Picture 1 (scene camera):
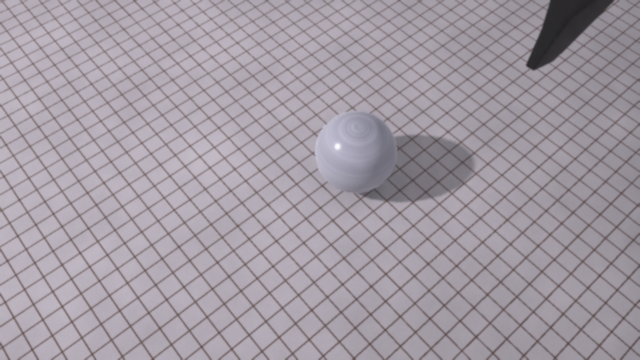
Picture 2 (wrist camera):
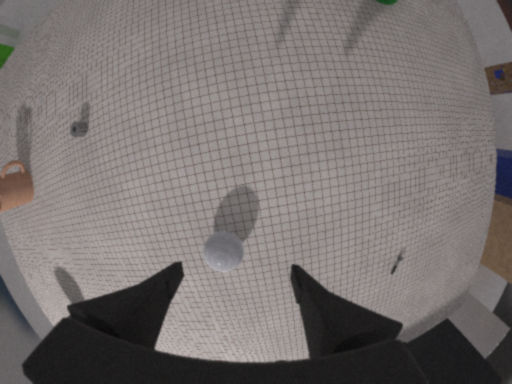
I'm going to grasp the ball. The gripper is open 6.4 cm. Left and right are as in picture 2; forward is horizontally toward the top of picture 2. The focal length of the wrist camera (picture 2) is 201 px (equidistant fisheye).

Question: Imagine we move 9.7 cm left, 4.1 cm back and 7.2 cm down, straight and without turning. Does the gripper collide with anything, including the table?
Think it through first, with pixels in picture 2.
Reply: Path of the gripper's tip: [235, 271] to [153, 259]
Height above the table: 12.1 cm to 4.9 cm
Nothing is in the way.
Answer: No
